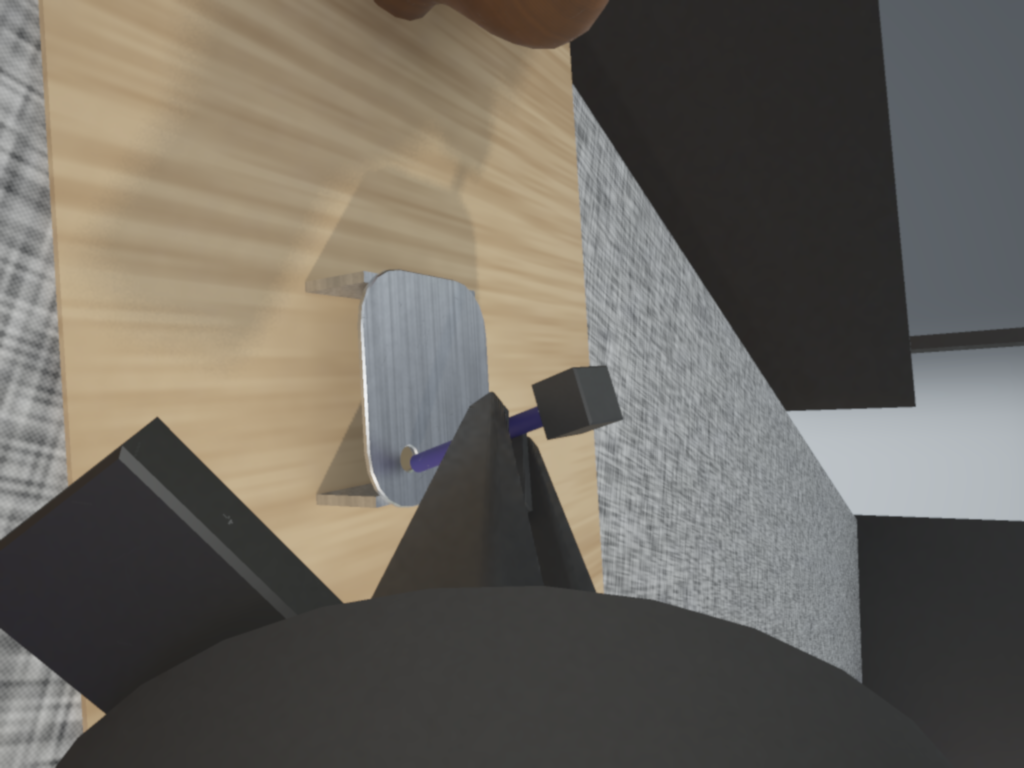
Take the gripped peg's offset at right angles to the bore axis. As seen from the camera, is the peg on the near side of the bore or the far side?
near
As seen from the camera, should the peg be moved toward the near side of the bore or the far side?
far
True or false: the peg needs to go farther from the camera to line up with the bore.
True
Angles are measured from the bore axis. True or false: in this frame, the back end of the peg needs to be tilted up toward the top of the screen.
False
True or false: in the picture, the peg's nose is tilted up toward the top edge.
False
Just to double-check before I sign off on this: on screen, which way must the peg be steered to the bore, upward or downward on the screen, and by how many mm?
Upward, 1.5 mm
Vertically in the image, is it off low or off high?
Low
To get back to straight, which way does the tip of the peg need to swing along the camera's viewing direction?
Toward the camera
